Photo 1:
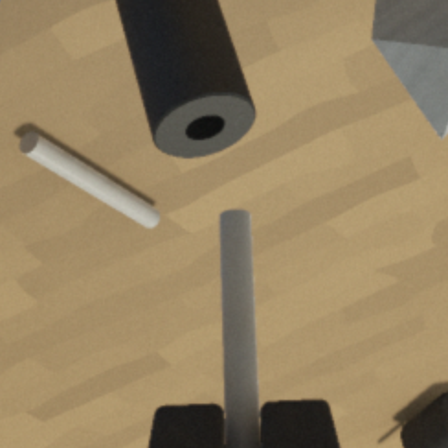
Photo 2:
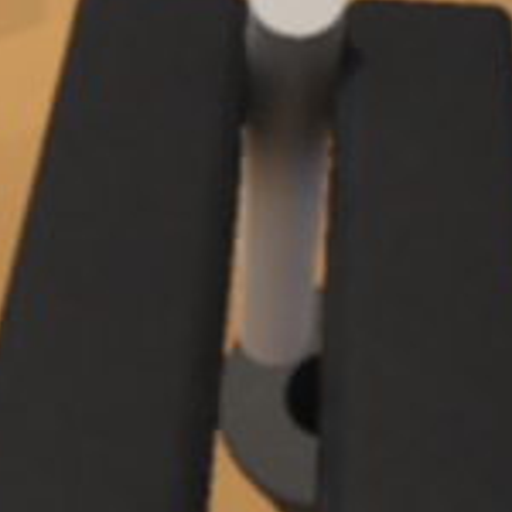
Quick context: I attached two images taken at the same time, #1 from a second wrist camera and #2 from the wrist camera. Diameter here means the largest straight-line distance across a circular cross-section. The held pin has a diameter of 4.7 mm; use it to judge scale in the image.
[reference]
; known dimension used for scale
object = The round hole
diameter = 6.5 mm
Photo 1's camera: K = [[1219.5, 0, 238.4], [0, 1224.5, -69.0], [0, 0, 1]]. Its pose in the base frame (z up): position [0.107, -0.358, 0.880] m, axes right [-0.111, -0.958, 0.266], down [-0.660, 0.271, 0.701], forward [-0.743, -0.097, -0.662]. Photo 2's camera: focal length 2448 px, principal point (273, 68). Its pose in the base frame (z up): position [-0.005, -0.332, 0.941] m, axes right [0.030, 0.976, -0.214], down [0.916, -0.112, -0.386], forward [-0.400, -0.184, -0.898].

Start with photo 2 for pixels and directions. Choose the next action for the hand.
Tilt the held pin's back end 14° left and 4° down in the image, pivoting on its leading end. Then guide it straight in.
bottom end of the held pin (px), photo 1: (235, 215)
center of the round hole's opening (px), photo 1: (205, 127)
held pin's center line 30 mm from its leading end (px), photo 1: (242, 428)
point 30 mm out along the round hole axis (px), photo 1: (258, 301)
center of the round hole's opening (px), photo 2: (328, 394)
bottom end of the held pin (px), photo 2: (274, 331)
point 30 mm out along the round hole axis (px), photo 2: (232, 262)
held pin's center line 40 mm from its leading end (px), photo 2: (293, 50)
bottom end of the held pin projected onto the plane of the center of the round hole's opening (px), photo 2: (322, 397)
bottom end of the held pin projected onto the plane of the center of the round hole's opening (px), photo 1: (207, 126)
